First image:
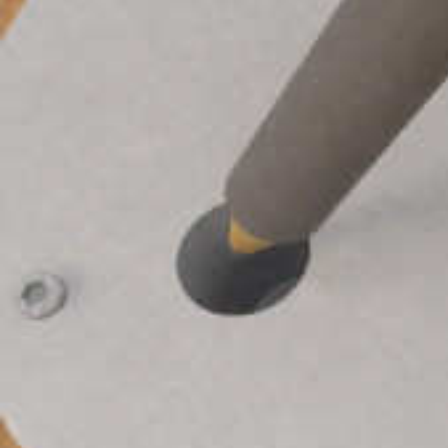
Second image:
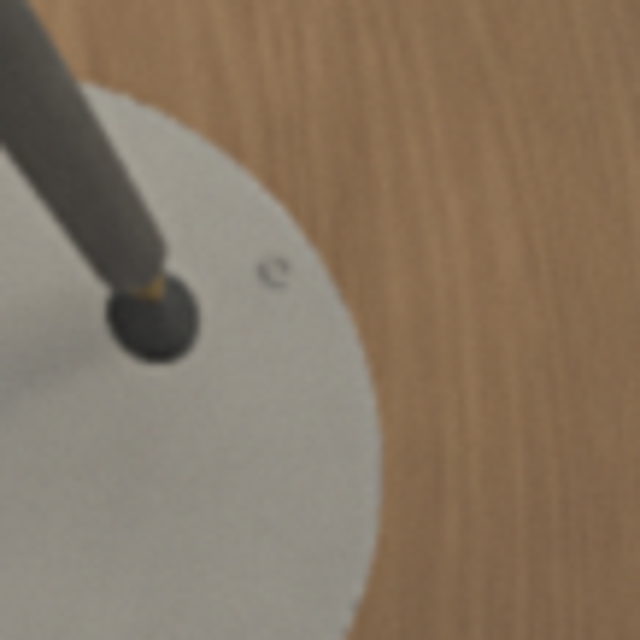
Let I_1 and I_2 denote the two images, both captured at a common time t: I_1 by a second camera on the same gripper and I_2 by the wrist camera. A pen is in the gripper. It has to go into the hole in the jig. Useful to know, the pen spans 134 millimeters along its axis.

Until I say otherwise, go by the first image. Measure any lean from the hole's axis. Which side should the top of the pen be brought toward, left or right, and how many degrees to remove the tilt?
Left, 30°

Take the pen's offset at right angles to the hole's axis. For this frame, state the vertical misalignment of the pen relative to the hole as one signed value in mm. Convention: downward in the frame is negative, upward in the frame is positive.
-0.9 mm
